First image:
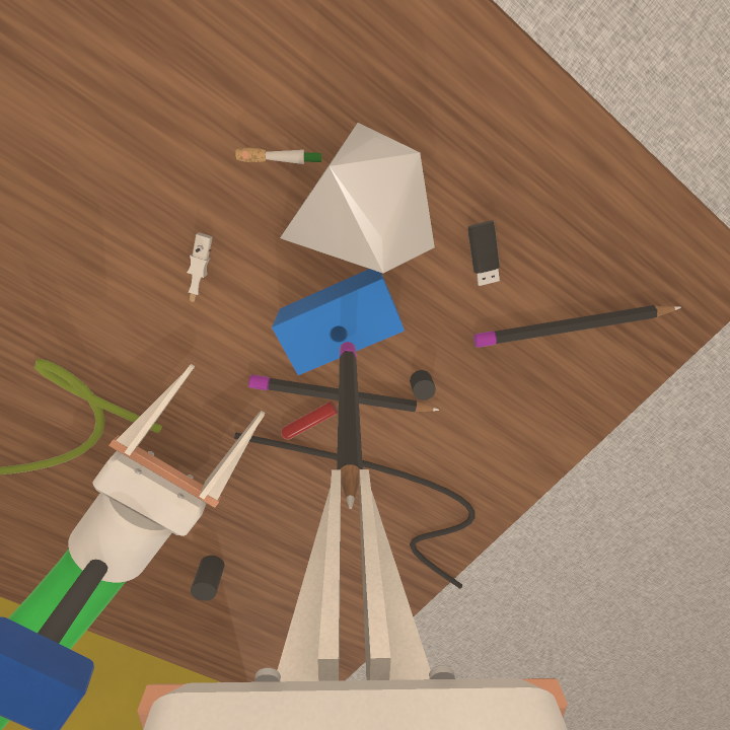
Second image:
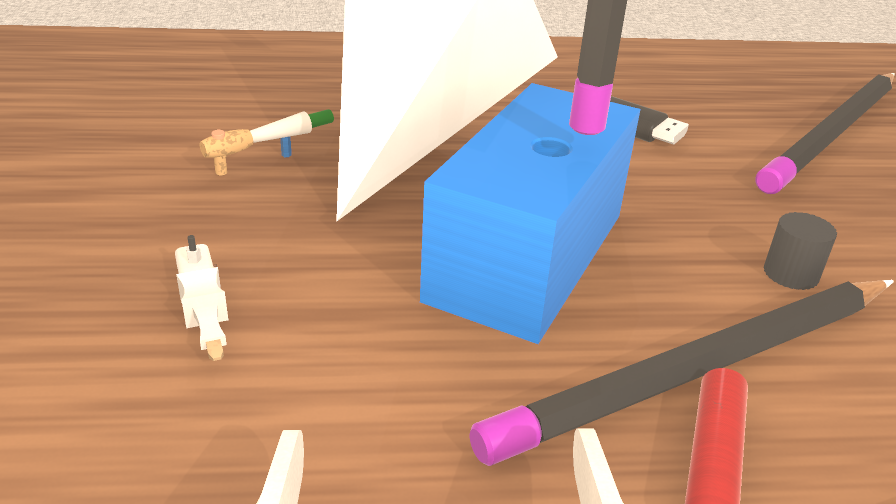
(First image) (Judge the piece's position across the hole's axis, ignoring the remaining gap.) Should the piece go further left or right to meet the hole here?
left
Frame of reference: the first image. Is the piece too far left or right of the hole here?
right
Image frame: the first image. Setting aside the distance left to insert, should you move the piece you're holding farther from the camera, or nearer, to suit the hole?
Nearer
